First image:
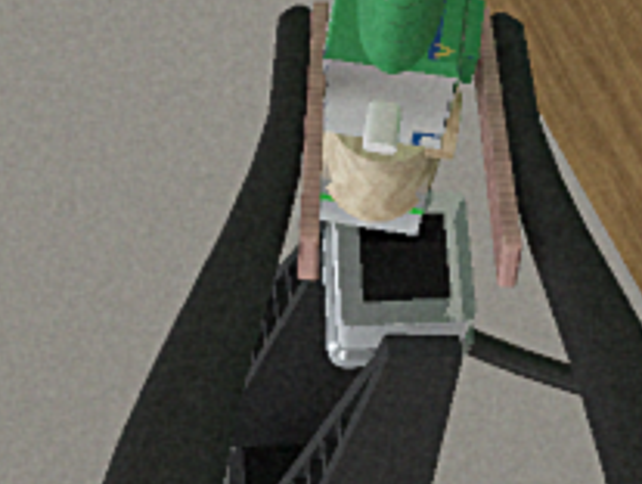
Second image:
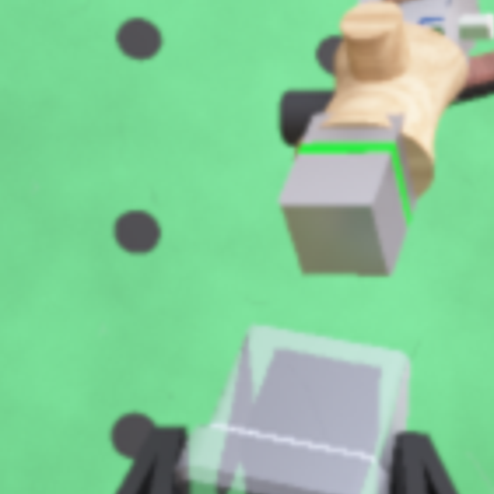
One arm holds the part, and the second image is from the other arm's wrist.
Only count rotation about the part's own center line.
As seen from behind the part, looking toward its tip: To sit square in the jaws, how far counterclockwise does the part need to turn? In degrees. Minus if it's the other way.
7

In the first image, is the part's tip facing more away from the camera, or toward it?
Away

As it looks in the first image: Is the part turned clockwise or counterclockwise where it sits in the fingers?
Clockwise
